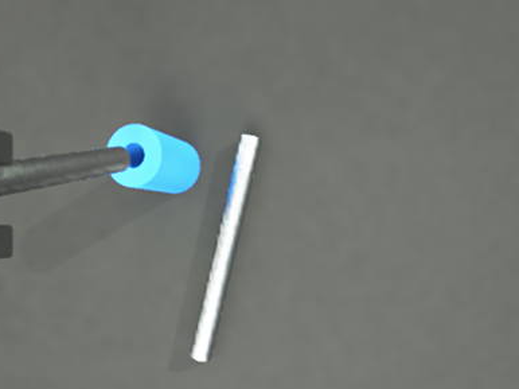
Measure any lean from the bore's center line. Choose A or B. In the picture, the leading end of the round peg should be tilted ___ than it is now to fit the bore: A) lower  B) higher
A

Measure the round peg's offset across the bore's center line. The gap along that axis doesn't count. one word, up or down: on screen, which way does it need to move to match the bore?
up

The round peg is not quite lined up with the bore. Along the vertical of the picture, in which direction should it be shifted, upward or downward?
Upward

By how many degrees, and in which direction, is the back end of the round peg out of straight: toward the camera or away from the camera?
8°, away from the camera

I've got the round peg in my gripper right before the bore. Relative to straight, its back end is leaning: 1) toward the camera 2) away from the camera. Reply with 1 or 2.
2

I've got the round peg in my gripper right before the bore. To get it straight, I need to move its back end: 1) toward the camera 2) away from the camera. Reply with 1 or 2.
1

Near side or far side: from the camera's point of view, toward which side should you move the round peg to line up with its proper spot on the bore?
Far side

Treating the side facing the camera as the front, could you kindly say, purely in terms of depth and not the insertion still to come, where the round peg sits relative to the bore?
In front of it
